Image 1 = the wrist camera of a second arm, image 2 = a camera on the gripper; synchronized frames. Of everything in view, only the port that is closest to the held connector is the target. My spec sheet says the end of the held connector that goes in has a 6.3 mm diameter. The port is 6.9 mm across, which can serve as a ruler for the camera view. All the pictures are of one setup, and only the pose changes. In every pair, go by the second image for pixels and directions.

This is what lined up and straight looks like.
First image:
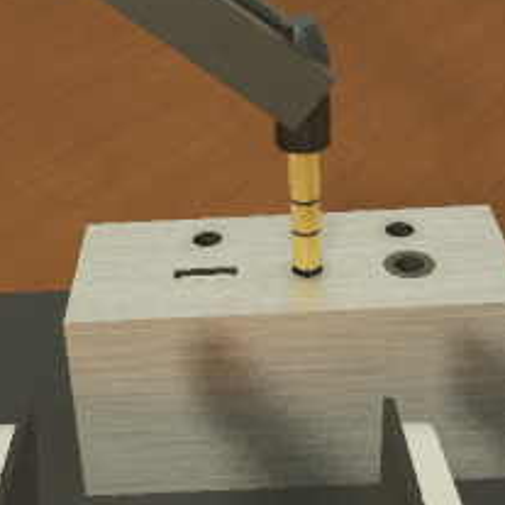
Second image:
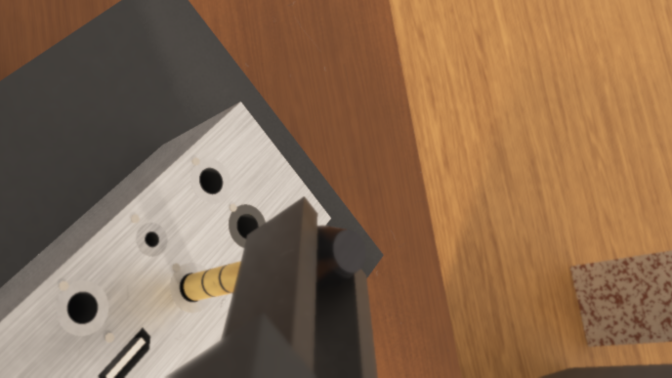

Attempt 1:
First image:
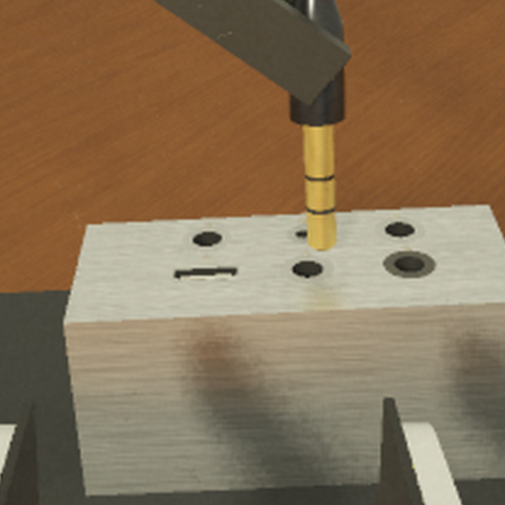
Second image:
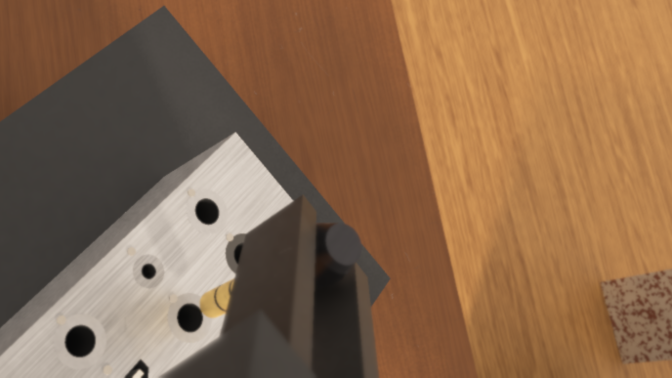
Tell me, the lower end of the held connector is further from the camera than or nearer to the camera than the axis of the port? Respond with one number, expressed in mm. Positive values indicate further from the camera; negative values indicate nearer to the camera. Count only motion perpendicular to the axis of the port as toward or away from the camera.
3.0
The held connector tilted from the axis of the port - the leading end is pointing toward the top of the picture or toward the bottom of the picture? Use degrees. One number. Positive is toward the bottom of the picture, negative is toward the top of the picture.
4

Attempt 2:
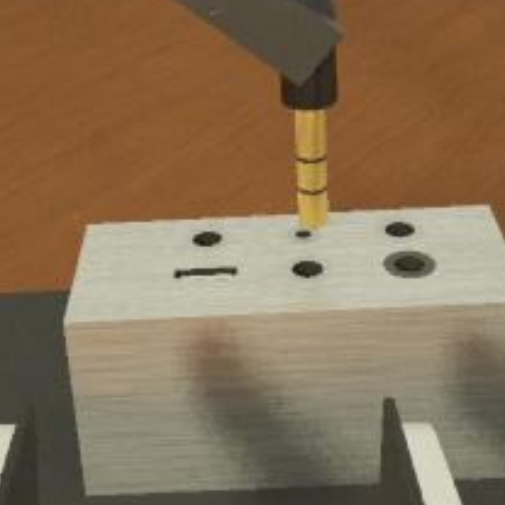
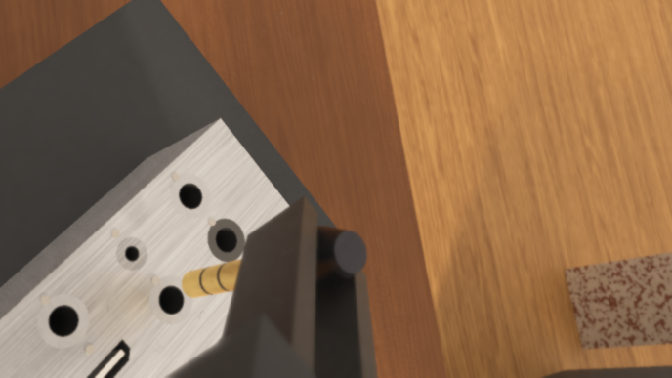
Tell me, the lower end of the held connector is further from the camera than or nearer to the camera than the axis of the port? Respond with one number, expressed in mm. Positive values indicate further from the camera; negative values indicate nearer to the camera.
0.5
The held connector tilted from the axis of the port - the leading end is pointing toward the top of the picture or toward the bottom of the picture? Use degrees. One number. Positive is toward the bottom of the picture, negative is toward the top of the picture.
-1

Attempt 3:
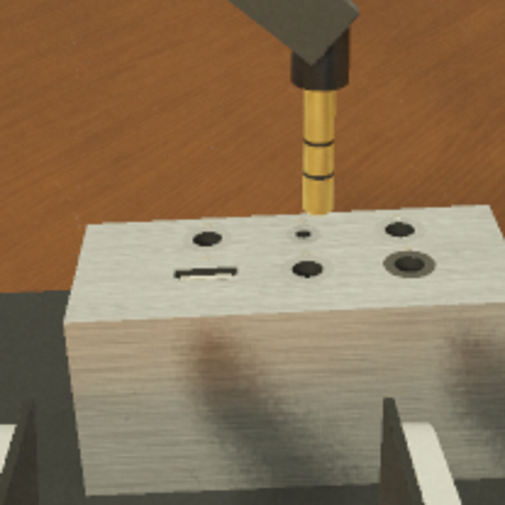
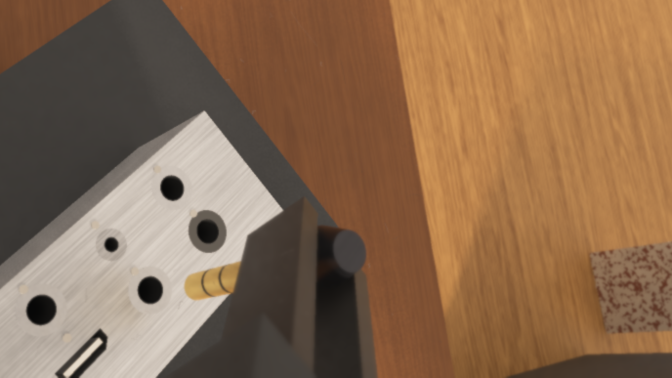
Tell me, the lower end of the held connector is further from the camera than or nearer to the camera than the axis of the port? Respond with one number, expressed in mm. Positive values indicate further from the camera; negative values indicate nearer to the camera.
3.8
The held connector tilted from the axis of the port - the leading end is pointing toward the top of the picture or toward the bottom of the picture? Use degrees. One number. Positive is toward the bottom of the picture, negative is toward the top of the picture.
1

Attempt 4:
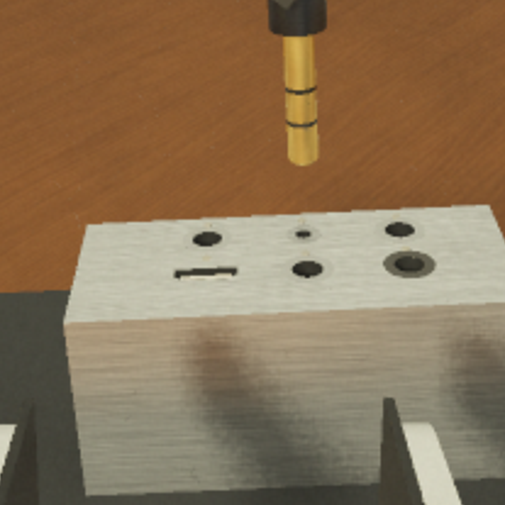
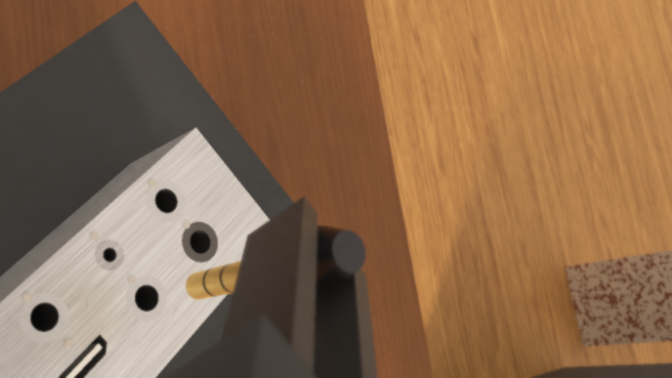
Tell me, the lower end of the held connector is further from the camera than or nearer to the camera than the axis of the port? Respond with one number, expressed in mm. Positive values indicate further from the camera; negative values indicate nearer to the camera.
0.0
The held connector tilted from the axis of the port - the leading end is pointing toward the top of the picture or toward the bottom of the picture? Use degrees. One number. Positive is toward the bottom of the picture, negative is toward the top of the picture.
0

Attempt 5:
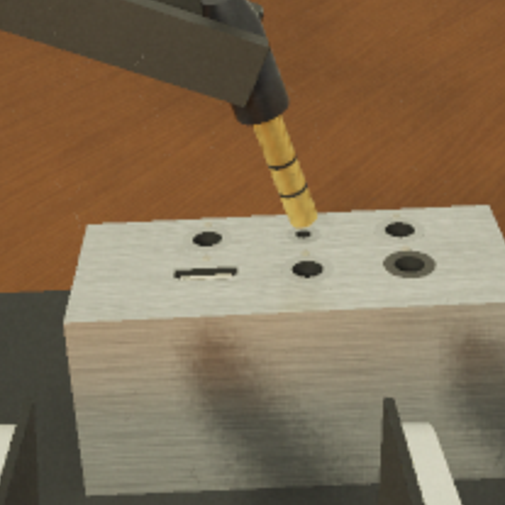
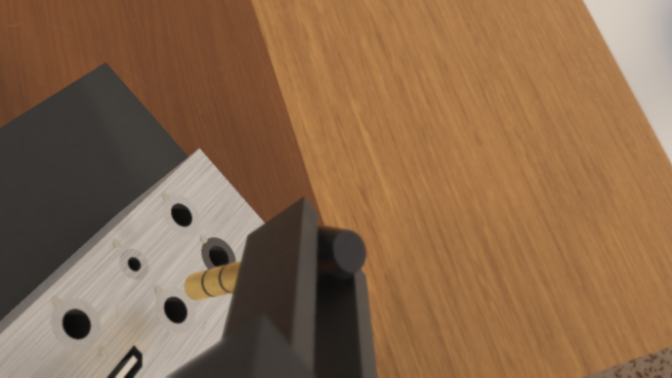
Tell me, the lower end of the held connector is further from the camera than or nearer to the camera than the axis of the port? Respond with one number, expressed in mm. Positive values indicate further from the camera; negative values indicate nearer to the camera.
-0.7
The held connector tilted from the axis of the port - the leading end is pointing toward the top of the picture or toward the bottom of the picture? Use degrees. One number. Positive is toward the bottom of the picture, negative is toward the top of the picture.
-10
